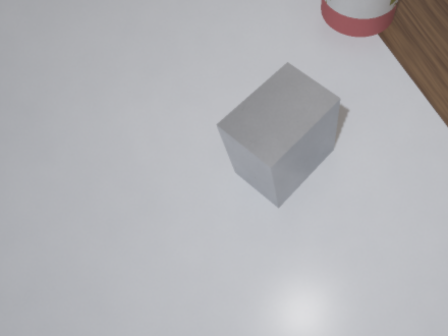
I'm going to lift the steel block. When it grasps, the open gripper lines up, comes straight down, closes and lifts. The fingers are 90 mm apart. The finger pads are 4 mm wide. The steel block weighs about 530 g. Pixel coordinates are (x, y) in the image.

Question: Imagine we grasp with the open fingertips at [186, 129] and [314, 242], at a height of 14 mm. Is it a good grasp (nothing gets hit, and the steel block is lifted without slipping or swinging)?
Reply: No
